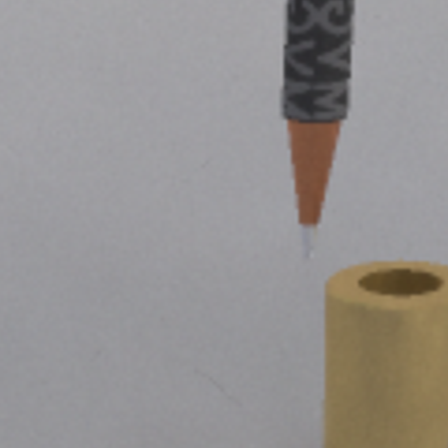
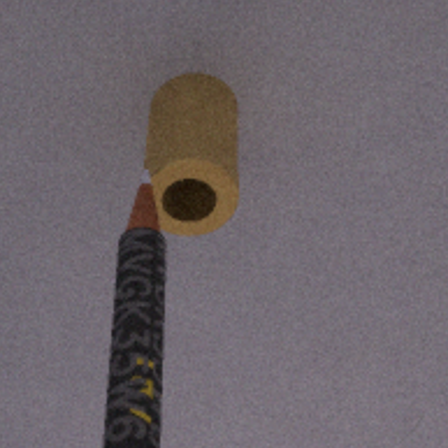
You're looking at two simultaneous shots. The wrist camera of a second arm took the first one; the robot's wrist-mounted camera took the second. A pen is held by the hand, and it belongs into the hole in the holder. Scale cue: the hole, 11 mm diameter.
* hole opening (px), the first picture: [400, 282]
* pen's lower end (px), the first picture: [307, 258]
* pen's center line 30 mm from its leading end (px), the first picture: [318, 33]
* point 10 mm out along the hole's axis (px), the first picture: [403, 209]
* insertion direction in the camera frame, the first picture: [0.06, 0.91, 0.41]
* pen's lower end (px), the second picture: [146, 170]
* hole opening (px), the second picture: [189, 201]
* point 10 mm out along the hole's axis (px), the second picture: [187, 235]
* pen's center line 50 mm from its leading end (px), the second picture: [134, 387]
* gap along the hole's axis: 2.6 mm
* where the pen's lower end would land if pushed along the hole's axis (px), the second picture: [147, 161]
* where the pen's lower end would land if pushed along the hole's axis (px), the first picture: [307, 276]
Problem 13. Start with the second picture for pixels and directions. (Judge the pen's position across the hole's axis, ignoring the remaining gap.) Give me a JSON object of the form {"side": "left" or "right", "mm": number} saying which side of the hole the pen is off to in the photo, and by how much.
{"side": "left", "mm": 8.7}
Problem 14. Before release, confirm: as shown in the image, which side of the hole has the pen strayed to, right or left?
Left
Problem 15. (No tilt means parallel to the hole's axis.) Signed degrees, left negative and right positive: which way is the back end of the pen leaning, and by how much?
+2°
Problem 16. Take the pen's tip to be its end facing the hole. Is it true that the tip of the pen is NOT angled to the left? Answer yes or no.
no
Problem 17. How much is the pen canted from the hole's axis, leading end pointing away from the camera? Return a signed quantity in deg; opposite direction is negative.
-1
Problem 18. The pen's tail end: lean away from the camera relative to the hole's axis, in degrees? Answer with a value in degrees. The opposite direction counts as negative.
1
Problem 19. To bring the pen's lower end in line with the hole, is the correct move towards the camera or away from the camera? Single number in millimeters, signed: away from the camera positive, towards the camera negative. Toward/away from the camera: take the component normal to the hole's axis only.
8.9
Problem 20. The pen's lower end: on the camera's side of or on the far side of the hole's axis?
camera's side
